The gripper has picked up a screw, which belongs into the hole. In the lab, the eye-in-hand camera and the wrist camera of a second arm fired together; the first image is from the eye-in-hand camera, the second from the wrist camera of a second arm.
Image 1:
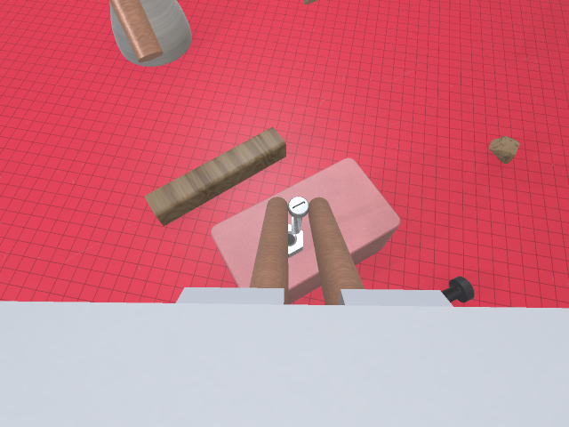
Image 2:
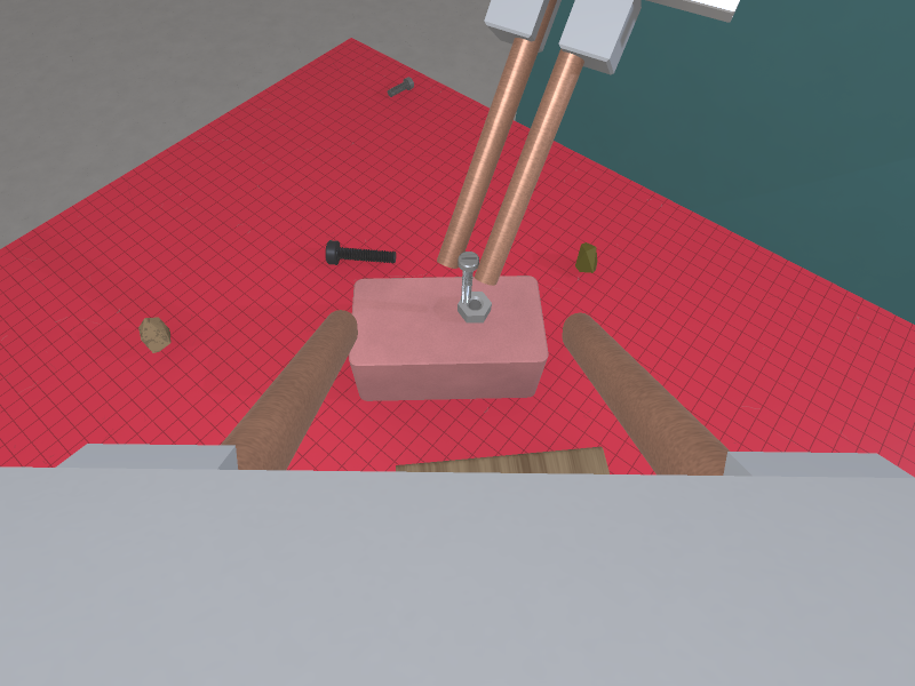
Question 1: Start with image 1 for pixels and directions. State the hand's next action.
Move the screw 3 mm left and 3 mm closer to the camera. Then push it straight in.
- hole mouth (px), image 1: (288, 238)
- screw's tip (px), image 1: (295, 230)
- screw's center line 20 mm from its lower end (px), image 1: (297, 215)
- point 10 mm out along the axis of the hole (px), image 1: (289, 231)
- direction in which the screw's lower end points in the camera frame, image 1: [-0.01, 0.40, 0.92]
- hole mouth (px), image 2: (474, 303)
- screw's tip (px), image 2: (465, 300)
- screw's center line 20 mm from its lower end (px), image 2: (467, 274)
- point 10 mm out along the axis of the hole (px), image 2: (476, 291)
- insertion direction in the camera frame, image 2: [0.00, 0.52, 0.85]
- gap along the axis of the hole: 4 mm
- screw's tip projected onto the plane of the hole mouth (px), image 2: (465, 305)
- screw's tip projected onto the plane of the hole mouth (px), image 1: (295, 233)
